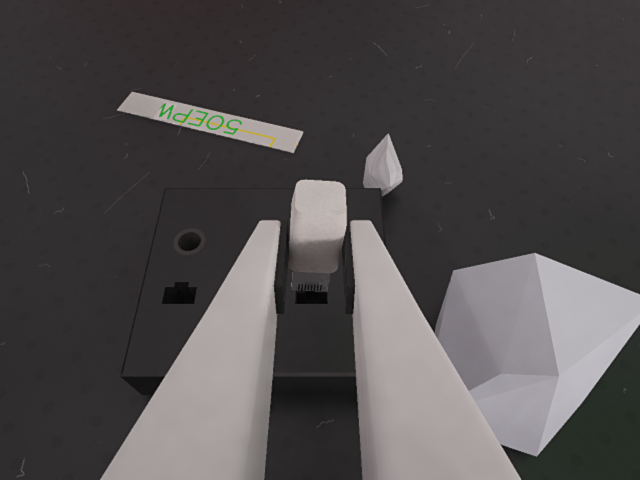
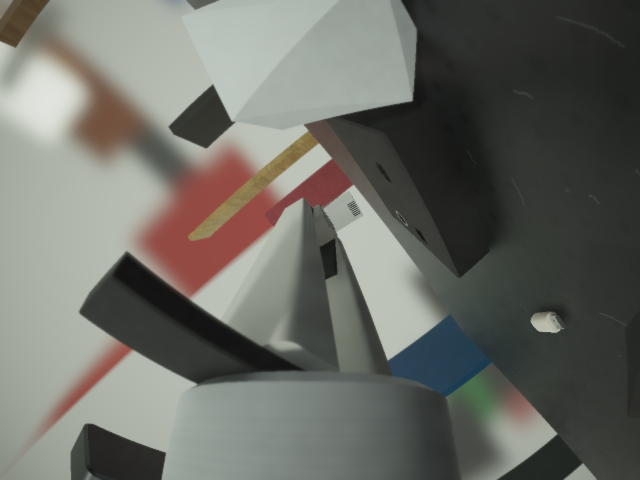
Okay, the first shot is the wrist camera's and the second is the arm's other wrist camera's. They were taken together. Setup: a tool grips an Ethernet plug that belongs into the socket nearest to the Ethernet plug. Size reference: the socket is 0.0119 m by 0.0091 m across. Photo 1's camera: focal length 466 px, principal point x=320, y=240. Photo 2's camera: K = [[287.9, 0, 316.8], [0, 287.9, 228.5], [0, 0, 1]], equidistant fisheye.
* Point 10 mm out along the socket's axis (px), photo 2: x=367, y=185

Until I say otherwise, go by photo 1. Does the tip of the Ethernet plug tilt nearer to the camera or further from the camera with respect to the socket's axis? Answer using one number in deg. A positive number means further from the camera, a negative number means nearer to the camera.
-5.9

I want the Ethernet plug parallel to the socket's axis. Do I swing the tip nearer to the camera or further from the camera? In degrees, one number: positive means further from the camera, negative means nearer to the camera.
+5.9
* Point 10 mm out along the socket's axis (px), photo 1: x=311, y=282
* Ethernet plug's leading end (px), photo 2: x=356, y=203
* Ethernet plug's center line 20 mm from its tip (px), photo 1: x=314, y=244

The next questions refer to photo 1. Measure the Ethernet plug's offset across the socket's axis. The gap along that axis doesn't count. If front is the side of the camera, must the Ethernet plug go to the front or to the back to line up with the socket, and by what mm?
To the back, 5.5 mm.

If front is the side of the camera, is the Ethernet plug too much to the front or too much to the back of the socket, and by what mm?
Too much to the front, 5.5 mm.
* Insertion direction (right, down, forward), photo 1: [0.00, 0.55, 0.83]
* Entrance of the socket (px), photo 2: x=383, y=172
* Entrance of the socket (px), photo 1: x=311, y=295
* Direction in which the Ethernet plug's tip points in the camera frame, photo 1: [-0.09, 0.63, 0.77]
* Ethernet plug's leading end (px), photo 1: x=309, y=282
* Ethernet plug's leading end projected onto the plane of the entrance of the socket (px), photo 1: x=310, y=309

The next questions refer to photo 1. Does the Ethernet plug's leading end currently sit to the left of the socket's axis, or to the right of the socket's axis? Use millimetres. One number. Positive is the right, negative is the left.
-0.6

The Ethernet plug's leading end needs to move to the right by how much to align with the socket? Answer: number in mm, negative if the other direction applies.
+0.6
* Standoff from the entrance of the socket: 20.1 mm
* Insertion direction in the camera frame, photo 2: [0.78, -0.62, -0.10]
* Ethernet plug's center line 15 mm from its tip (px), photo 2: x=328, y=219
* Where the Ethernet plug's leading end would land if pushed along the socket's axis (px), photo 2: x=389, y=176

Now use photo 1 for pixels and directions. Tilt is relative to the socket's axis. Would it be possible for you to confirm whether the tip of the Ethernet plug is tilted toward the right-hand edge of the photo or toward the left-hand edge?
It is tilted toward the left-hand edge.

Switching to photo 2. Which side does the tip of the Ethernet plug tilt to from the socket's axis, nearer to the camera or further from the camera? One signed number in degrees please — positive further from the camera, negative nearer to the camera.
-2.6

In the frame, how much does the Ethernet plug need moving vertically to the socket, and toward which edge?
3.1 mm, toward the top edge

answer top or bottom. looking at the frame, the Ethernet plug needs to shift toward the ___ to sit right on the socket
top

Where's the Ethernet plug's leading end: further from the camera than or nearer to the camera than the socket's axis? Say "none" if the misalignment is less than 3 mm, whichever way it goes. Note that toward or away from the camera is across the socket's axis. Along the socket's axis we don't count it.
Nearer

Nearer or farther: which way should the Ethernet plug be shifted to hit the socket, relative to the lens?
Farther
